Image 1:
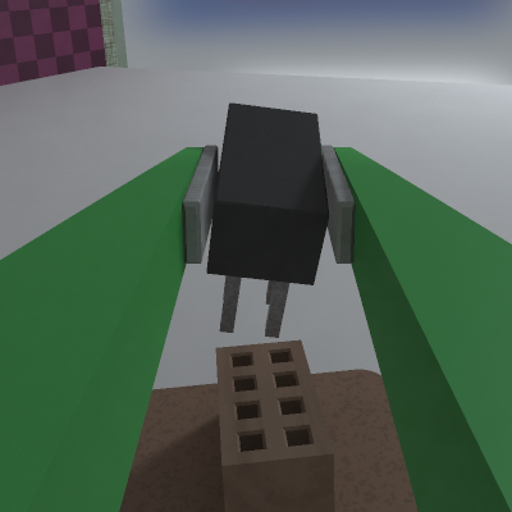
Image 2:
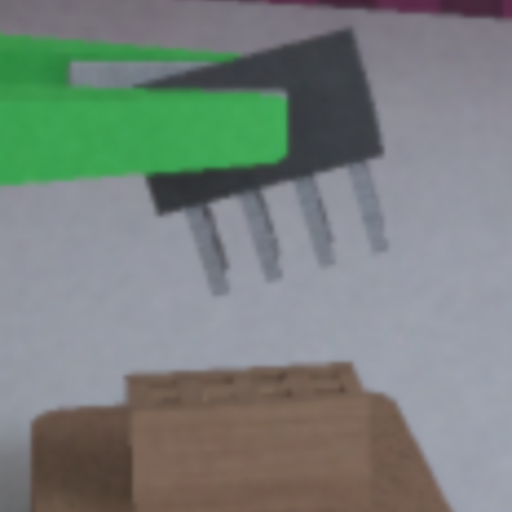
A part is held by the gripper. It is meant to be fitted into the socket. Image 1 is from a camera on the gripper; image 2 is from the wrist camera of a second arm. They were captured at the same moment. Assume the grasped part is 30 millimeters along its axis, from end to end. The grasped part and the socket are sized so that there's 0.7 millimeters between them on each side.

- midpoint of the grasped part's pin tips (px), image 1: [251, 283]
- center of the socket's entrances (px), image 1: [267, 393]
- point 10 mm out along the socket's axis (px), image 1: [265, 347]
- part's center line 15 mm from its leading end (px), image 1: [261, 221]
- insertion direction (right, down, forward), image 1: [0.04, 0.96, 0.29]
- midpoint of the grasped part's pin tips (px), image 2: [299, 258]
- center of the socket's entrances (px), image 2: [244, 386]
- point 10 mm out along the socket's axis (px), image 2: [243, 321]
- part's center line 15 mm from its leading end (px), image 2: [271, 167]
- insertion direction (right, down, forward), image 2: [-0.01, 0.97, 0.25]
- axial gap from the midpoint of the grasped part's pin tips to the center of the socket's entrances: 18.7 mm
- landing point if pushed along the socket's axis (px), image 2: [302, 380]
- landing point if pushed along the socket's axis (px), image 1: [256, 367]
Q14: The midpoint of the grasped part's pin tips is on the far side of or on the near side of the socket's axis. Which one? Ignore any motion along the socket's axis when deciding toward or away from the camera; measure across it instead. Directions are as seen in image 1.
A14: far side
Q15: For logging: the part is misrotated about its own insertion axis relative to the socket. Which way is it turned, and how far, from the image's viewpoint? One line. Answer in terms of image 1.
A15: clockwise 6 degrees
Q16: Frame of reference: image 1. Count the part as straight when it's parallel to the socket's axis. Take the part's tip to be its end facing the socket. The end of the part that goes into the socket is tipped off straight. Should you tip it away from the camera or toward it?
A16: toward
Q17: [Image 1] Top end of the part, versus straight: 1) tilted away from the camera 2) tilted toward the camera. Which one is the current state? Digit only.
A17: 2
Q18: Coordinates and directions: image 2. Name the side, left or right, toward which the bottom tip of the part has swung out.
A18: right
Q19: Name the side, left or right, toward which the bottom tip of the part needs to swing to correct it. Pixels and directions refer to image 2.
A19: left
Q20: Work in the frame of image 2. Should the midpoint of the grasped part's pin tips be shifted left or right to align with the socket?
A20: left
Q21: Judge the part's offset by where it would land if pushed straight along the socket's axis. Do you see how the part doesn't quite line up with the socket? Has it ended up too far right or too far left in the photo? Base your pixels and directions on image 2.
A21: It's ended up too far right.
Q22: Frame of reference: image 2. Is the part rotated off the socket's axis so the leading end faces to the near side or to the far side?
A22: far side
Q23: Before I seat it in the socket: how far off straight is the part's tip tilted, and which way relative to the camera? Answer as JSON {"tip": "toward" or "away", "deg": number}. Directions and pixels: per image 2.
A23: {"tip": "away", "deg": 10}
